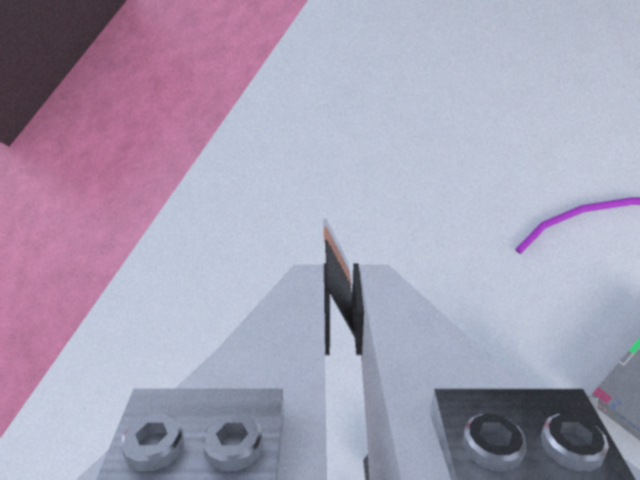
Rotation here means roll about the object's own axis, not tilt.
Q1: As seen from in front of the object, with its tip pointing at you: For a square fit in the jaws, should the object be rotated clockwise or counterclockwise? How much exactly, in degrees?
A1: 24.9° counterclockwise
